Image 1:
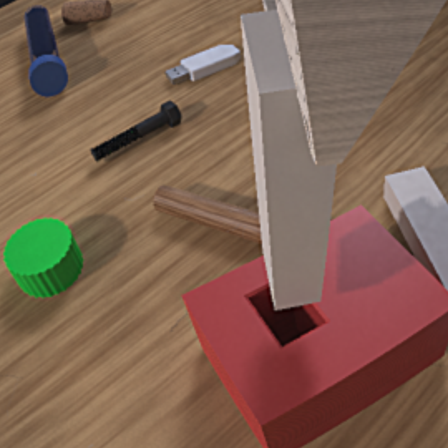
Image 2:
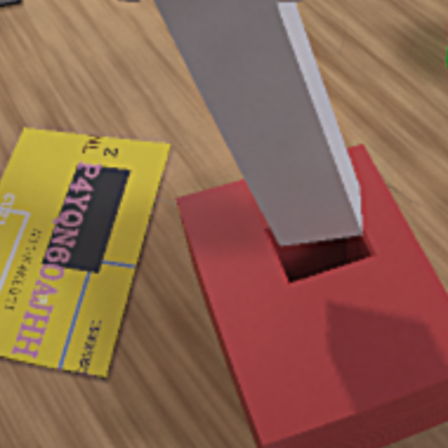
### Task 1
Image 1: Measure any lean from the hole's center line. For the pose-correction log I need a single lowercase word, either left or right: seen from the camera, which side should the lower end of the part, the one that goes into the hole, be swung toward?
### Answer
right
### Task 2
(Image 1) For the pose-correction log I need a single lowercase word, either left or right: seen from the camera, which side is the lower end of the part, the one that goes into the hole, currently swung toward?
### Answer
left
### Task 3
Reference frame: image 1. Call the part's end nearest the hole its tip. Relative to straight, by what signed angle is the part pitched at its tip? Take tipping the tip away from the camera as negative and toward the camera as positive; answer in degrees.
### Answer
-12.8°
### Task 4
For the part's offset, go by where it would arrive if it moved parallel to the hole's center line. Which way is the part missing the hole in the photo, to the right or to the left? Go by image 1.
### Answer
It's missing it to the right.
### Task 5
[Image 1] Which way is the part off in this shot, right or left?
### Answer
It's off to the right.
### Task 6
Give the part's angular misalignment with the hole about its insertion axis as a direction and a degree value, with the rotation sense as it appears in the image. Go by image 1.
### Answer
clockwise 20.0 deg
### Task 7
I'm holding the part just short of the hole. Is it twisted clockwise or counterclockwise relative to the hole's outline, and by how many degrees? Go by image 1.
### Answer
Clockwise, 20.0 degrees.
